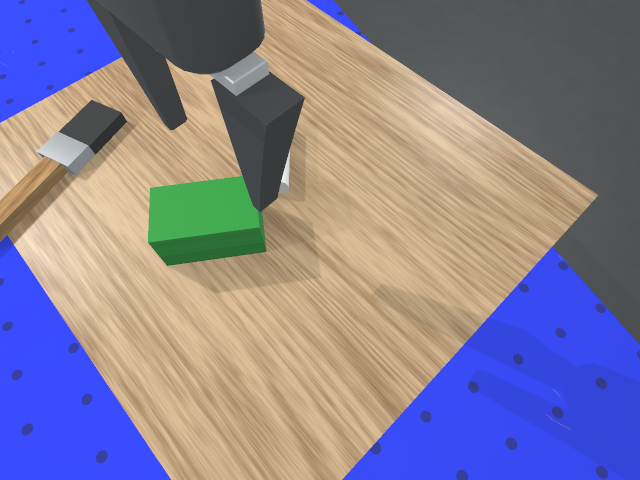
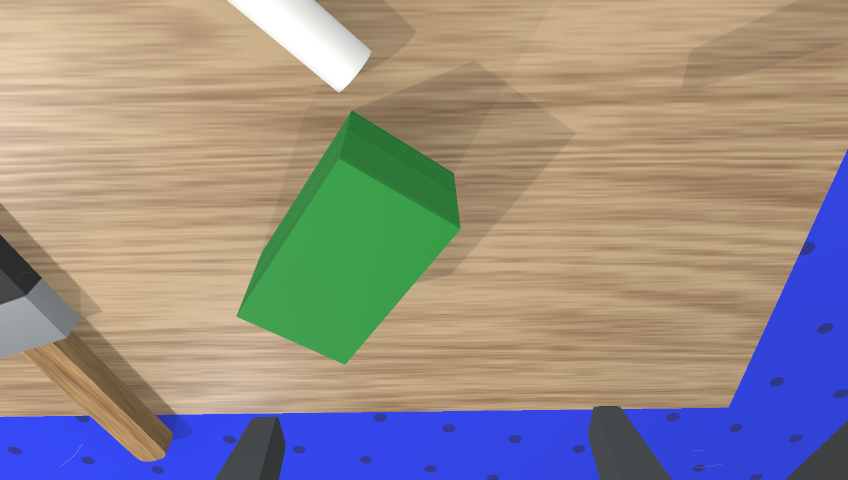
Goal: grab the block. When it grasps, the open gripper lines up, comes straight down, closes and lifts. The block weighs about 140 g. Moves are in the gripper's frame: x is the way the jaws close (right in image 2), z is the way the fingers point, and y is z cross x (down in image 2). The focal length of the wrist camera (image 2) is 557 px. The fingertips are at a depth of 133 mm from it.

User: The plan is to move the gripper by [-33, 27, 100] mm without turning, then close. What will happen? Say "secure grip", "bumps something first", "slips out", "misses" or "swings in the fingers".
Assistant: bumps something first

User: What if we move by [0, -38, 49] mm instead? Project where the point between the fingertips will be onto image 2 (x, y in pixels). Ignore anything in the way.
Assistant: [427, 186]

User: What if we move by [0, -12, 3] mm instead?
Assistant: [434, 380]

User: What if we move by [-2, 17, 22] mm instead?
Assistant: [429, 398]

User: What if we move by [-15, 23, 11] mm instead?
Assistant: [384, 444]

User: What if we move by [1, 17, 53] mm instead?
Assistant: [434, 325]

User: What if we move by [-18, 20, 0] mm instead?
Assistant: [368, 474]

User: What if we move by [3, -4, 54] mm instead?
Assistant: [440, 274]
